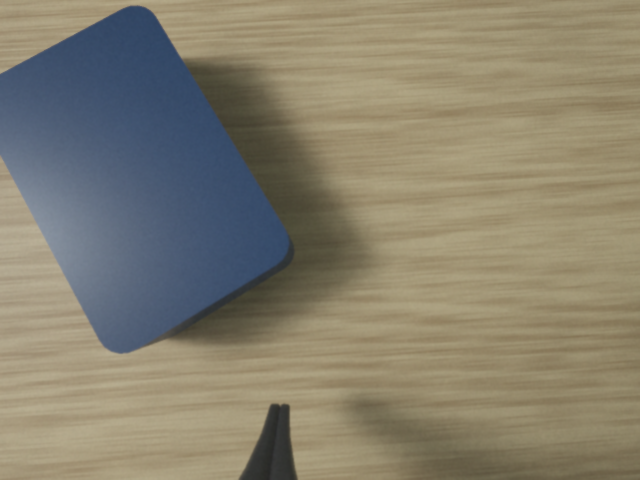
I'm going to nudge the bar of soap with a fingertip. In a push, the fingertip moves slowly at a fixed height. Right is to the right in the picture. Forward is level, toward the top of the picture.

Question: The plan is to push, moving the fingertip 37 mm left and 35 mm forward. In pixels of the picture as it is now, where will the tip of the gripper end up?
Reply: [150, 285]

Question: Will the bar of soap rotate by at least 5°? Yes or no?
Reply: Yes
